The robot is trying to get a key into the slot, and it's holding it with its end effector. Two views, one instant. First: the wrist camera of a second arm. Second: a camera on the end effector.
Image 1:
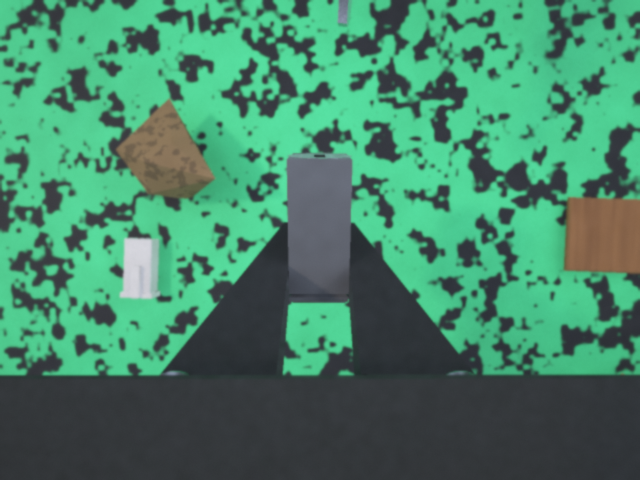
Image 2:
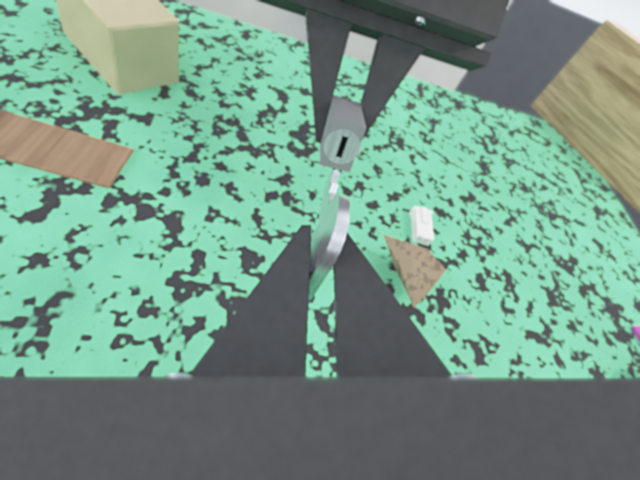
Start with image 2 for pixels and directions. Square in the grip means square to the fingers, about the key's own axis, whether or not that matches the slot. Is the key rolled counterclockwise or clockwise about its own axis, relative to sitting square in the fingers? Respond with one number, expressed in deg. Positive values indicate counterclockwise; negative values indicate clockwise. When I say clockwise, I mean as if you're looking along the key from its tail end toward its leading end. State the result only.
-24
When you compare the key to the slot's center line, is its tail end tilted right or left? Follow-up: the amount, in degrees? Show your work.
Leading end at (332, 173)
50 mm back along its center line: (318, 273)
If it were straight, that would be at (337, 277)
The difference has a component of 18.6 px left
At about 4.45 px/mm, that's 18.6 / 4.45 = 4.2 mm
Its tail end leans asin(4.2 / 50) = 5° that way, so its leading end points right
=> Left, 5 degrees
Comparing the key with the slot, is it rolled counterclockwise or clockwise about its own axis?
Clockwise
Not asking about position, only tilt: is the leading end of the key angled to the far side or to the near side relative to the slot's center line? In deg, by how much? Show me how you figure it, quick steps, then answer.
Leading end at (332, 173)
50 mm back along its center line: (318, 273)
If it were straight, that would be at (337, 277)
The difference has a component of 5.0 px to the near side
At about 3.26 px/mm, that's 5.0 / 3.26 = 1.5 mm
Its tail end leans asin(1.5 / 50) = 2° that way, so its leading end points to the far side
=> Far side, 2 degrees
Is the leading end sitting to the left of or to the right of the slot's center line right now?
Left
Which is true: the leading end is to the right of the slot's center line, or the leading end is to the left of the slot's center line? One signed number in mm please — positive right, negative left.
-4.0
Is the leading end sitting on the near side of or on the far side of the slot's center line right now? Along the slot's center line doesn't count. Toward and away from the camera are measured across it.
Near side
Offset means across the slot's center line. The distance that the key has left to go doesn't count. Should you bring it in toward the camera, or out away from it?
Out away from it
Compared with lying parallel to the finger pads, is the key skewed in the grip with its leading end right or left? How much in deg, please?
Right, 5 degrees
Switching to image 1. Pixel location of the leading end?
(342, 25)
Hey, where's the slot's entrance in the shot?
(319, 155)
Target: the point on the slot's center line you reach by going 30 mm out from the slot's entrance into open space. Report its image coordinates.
(320, 2)
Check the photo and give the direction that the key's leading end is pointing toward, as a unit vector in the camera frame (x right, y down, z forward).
[-0.10, 0.95, 0.28]
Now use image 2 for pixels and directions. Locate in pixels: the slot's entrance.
(342, 147)
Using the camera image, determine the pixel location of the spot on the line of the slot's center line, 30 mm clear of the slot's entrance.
(345, 184)
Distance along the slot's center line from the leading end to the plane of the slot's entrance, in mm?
25.8 mm
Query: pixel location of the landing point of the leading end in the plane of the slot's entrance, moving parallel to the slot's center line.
(331, 142)
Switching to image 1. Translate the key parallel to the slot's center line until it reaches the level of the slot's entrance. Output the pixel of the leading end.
(340, 156)
